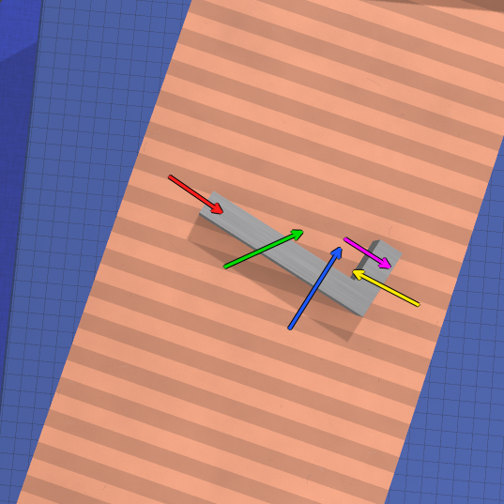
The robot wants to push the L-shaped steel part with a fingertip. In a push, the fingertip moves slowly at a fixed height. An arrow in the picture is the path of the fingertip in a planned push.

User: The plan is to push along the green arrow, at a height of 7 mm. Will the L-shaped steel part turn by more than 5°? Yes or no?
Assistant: Yes
